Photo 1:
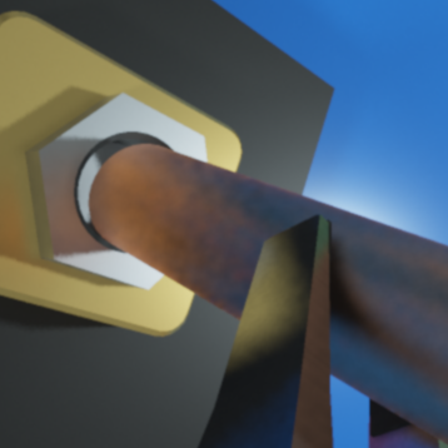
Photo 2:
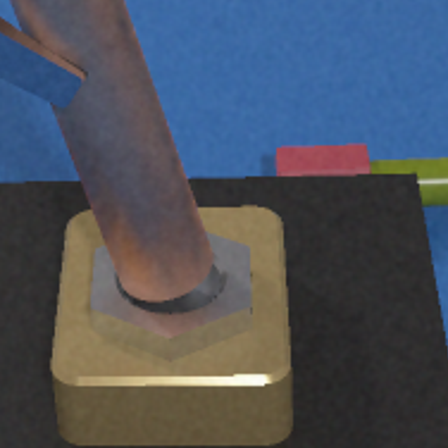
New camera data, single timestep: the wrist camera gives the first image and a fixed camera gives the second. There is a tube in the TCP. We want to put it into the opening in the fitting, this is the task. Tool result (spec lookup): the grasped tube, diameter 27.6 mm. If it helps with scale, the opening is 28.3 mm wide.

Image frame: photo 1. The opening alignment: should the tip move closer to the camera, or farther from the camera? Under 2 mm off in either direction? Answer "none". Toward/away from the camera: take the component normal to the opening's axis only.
none

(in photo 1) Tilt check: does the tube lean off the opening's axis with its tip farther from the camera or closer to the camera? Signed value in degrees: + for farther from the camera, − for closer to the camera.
1

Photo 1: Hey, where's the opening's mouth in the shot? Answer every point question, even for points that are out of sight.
(135, 192)

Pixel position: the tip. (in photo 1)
(142, 197)

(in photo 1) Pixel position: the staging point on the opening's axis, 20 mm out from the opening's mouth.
(177, 192)

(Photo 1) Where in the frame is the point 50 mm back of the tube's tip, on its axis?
(258, 250)

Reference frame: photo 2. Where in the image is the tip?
(166, 265)

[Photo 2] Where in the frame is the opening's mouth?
(171, 276)

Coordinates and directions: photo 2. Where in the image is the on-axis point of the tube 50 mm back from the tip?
(116, 132)

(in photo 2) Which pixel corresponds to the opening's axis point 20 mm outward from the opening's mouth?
(167, 220)

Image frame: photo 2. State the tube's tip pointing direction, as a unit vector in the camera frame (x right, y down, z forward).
[0.31, 0.81, 0.49]

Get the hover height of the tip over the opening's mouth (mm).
4.1 mm

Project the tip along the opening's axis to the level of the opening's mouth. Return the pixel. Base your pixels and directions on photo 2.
(166, 277)

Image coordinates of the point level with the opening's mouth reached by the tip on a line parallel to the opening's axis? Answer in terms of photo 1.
(134, 197)
